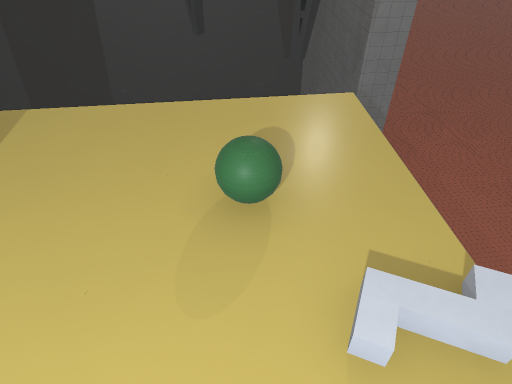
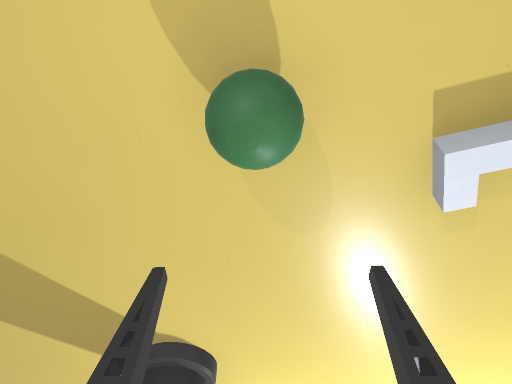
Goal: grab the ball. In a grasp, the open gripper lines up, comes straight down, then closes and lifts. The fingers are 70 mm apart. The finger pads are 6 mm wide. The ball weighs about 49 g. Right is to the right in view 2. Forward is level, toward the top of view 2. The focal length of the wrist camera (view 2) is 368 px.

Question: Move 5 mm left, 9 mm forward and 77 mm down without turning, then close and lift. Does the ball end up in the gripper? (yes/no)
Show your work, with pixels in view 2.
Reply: Open fingertips: (185, 140) and (326, 137)
Their height above the table: 50 mm
Way in: clear.
The fingers overlap it by 4 mm from their tips.
They meet a corner or a slope.
That's too steep for friction to hold.
Answer: no

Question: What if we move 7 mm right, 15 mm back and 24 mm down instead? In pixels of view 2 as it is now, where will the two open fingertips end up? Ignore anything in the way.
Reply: (200, 253) and (367, 251)

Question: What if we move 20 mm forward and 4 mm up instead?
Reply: (154, 240) and (385, 237)
